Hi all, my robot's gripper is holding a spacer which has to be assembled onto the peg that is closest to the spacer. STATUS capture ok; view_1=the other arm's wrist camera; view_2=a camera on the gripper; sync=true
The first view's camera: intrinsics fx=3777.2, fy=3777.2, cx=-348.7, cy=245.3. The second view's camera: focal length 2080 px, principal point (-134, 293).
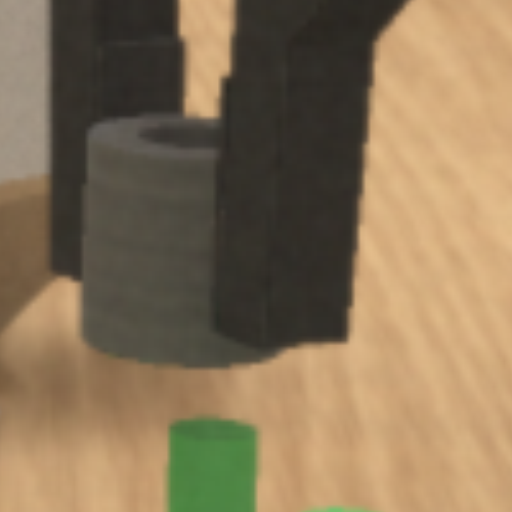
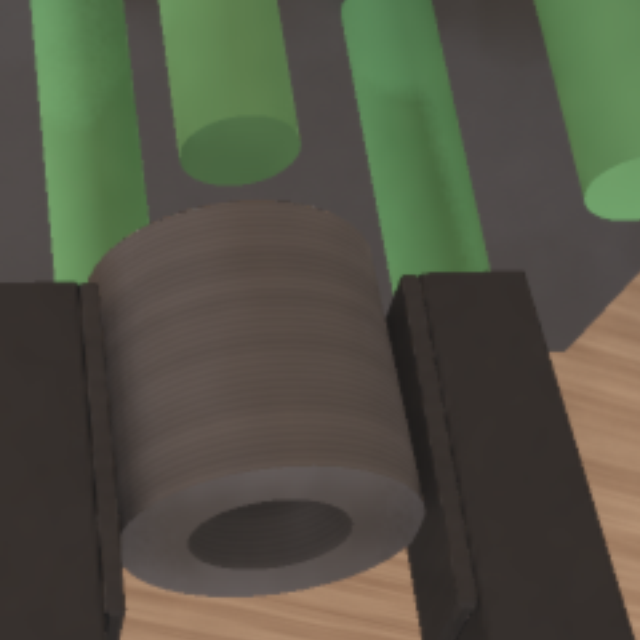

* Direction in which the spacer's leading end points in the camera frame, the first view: [-0.02, 0.97, 0.24]
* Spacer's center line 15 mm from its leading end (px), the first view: (192, 178)
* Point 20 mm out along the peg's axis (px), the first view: (224, 213)
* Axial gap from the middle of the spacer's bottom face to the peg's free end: 8.2 mm
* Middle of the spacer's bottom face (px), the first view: (183, 340)
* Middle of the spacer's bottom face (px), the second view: (227, 277)
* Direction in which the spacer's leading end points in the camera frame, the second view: [-0.05, -0.85, 0.52]
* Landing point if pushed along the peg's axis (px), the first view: (179, 428)
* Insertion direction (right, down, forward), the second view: [-0.03, -0.85, 0.52]
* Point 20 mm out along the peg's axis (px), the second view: (278, 412)
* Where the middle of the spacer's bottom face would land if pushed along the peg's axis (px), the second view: (213, 176)
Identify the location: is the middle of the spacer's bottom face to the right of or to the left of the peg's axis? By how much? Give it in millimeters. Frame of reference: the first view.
Left, 3.2 mm
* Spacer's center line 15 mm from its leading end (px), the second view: (260, 480)
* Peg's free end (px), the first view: (214, 429)
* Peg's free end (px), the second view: (239, 151)
